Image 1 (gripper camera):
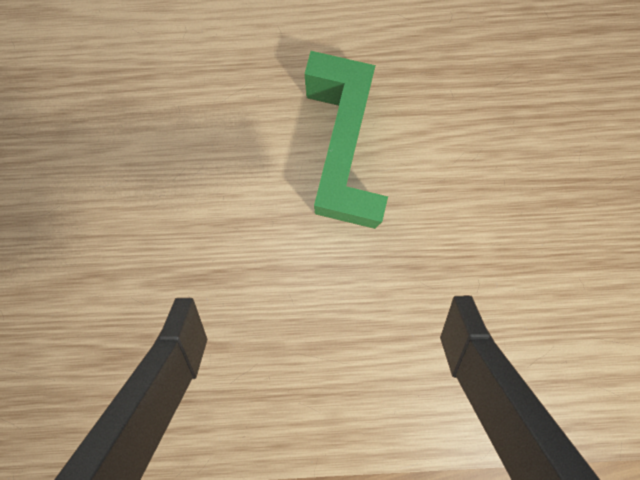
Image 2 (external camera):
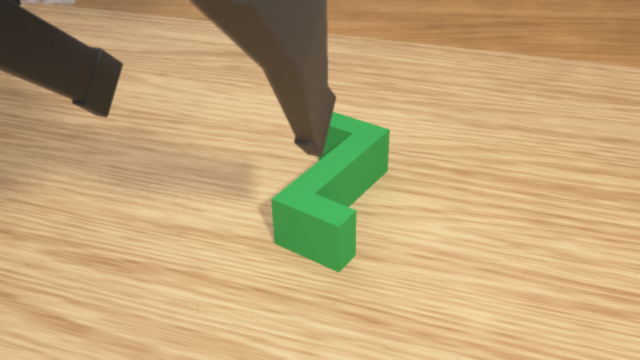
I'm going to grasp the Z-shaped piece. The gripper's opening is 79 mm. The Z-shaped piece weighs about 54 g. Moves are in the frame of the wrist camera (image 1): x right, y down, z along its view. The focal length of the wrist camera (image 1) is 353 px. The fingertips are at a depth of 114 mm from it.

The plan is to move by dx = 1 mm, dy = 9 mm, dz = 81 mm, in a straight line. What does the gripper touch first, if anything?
Nothing
